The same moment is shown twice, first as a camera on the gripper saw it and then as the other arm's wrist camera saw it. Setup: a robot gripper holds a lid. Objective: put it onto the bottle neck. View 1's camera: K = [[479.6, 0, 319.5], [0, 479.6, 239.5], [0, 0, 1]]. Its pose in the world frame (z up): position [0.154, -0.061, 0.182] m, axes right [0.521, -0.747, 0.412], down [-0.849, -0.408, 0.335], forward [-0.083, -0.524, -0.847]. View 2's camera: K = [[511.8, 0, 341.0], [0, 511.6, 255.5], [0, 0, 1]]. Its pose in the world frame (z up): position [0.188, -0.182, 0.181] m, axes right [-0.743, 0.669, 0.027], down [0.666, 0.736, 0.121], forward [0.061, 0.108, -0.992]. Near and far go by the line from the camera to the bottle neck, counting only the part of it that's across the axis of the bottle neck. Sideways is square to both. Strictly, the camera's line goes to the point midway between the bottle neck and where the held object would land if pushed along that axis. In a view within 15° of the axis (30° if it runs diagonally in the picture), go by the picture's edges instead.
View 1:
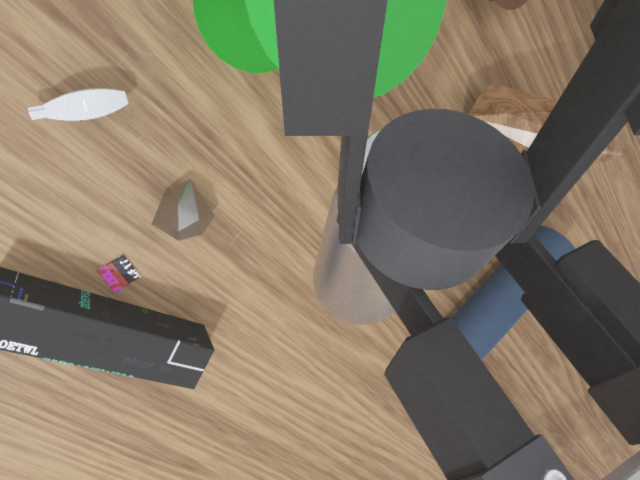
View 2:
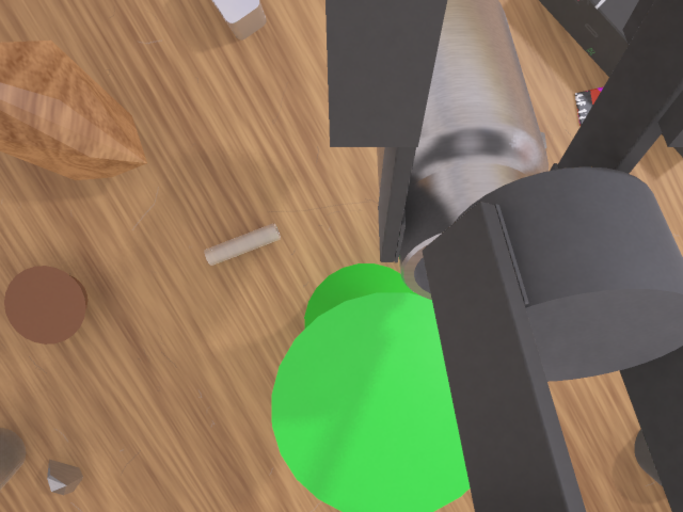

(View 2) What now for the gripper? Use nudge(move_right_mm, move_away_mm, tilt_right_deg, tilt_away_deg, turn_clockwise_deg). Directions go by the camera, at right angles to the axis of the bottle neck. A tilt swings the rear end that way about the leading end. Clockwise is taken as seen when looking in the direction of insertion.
nudge(-15.0, 12.8, -1, 0, 0)

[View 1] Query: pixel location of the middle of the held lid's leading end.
(422, 223)

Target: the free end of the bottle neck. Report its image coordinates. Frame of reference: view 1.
(413, 168)

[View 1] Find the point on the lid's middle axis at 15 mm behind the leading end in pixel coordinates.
(439, 193)

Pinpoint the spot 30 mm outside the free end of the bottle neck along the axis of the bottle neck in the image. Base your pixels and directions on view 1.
(449, 94)

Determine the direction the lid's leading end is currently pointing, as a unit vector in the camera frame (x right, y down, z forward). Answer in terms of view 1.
[-0.10, 0.45, 0.89]

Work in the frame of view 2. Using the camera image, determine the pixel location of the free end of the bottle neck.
(475, 270)

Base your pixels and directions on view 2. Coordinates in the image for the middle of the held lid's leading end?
(544, 233)

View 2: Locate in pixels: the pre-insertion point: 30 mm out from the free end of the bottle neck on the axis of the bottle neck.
(497, 401)

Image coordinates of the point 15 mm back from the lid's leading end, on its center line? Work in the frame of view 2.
(564, 301)

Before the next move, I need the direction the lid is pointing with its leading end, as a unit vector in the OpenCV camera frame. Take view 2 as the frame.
[-0.02, -0.84, 0.54]

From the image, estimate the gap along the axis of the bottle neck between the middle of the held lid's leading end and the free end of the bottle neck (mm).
2.1

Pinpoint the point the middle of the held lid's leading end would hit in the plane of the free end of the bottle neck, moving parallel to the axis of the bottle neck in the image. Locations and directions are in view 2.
(542, 225)

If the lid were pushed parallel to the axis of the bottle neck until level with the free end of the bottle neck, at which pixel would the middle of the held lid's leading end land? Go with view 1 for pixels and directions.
(419, 226)

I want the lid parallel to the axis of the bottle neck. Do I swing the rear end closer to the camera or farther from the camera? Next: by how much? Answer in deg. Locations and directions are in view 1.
1° farther

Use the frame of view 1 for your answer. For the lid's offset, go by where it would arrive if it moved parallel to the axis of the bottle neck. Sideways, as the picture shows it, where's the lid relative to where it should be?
Too far right
